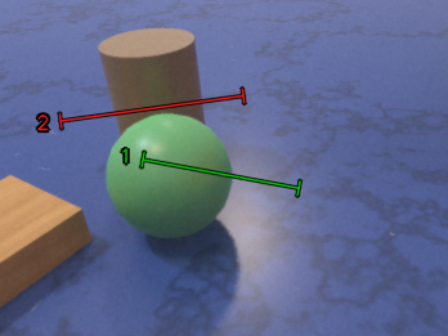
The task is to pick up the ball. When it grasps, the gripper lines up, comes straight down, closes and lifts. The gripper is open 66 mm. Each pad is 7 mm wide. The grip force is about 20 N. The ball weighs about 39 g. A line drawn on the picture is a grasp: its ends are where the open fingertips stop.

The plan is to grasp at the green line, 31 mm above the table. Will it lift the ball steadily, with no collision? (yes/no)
no
